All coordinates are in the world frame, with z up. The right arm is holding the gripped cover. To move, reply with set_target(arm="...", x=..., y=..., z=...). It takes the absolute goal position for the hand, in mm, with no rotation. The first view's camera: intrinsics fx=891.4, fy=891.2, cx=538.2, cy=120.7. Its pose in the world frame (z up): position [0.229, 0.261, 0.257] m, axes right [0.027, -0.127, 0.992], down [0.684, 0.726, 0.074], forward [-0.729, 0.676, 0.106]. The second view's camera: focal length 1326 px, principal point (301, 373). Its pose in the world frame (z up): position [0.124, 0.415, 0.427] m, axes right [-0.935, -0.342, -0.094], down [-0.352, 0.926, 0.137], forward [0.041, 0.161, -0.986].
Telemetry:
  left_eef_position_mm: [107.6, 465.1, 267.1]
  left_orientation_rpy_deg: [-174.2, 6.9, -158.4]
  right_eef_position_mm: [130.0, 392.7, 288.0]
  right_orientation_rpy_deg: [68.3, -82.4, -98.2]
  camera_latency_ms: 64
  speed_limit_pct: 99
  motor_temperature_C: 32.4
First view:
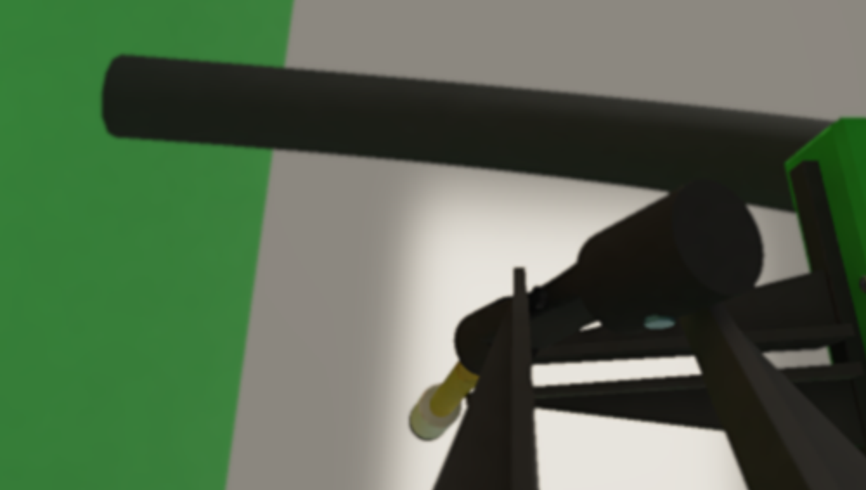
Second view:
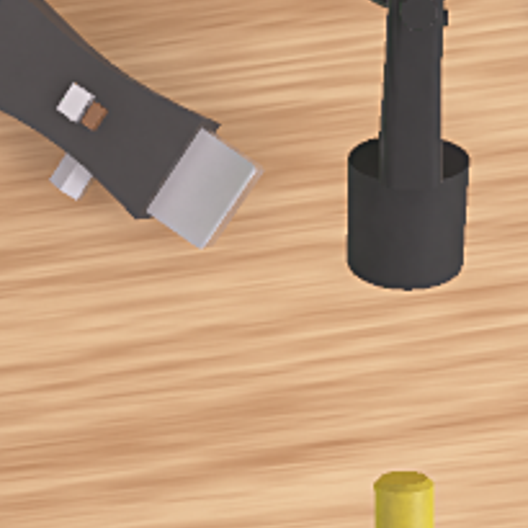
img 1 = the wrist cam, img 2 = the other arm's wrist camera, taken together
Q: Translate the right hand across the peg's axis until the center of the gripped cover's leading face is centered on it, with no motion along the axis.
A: set_target(arm="right", x=130.2, y=392.9, z=289.7)
